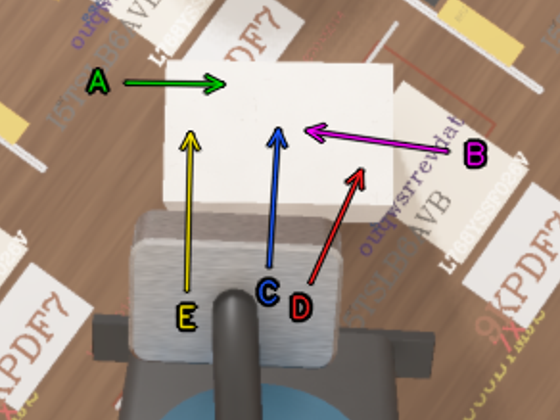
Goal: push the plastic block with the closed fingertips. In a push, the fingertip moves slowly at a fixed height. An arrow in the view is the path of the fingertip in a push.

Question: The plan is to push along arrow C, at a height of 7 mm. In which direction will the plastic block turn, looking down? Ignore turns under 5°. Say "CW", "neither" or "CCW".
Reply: neither
